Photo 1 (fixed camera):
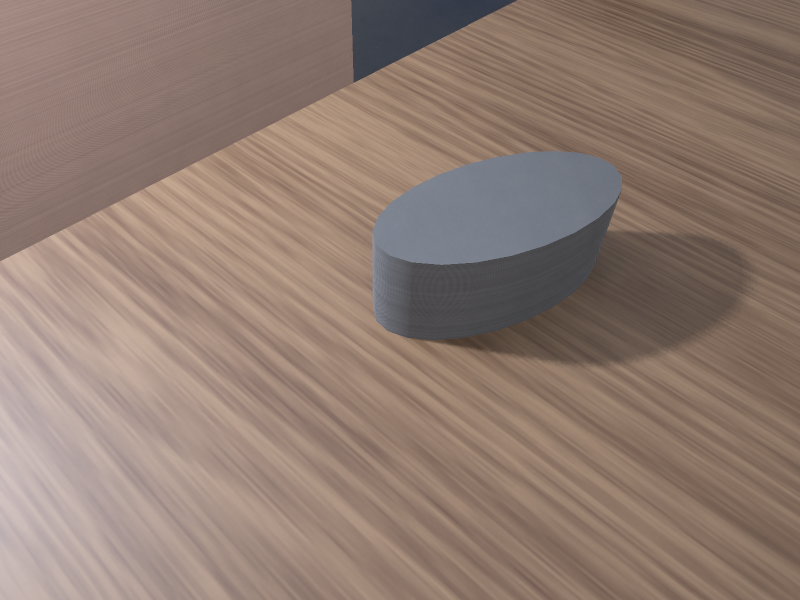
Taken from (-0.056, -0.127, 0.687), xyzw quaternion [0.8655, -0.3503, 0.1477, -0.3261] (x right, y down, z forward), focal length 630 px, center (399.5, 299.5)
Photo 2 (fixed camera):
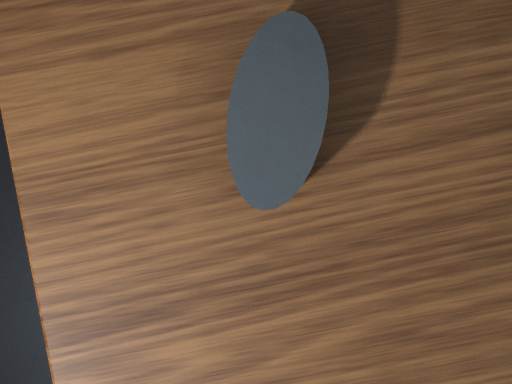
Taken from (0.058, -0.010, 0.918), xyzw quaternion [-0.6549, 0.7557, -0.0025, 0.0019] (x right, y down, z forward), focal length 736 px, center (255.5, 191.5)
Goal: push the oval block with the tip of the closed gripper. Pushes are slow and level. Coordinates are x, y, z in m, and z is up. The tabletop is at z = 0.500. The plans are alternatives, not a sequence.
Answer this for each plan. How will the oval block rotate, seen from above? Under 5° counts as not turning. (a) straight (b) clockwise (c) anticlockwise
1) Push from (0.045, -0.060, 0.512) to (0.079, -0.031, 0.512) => b
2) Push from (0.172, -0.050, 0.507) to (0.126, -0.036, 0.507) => a
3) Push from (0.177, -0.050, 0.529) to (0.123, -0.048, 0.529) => b
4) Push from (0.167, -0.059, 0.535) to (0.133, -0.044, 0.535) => a
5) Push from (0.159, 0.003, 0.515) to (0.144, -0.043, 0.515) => b
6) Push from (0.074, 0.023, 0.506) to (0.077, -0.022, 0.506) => c
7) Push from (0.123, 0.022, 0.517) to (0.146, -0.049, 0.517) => b
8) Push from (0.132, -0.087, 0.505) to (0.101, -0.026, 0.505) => c
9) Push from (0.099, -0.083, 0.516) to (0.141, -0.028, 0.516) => c
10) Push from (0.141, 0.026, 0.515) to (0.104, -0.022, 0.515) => a
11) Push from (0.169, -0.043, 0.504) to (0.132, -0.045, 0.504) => b
